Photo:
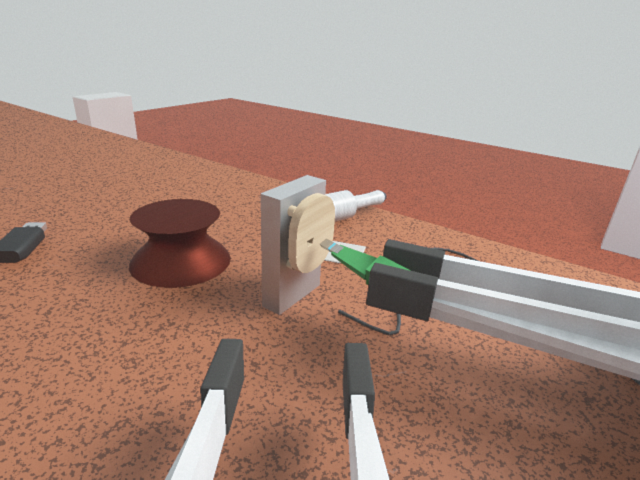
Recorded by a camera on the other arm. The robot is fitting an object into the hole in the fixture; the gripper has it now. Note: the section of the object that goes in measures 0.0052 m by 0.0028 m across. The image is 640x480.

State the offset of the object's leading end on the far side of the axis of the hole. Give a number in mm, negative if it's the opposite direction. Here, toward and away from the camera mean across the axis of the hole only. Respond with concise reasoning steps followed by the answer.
Leading end at (322, 243), hole at (310, 242)
Gap along the axis ≈ 4.2 mm
Pushed straight in, it lands at (316, 240)
Its miss has a component of 4.7 px farther from the camera
Scale that way ≈ 1.01 px/mm
Offset = 4.7 / 1.01 = 4.7 mm
Answer: 4.7
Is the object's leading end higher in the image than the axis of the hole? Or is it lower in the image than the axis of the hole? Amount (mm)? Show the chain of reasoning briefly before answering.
Leading end at (322, 243), hole at (310, 242)
Gap along the axis ≈ 4.2 mm
Pushed straight in, it lands at (316, 240)
Its miss has a component of 3.5 px up in the image
Scale that way ≈ 2.02 px/mm
Offset = 3.5 / 2.02 = 1.7 mm
Answer: Higher, 1.7 mm
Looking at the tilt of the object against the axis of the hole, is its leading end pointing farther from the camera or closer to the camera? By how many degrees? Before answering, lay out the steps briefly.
If it were straight, the object would be seen about 61° from end-on
It's seen about 60° from end-on
Its rear end leans 61 - 60 = 1° closer to the camera, so its leading end points farther from the camera
Answer: Farther, 1°
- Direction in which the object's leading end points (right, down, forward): [-0.76, -0.40, 0.51]
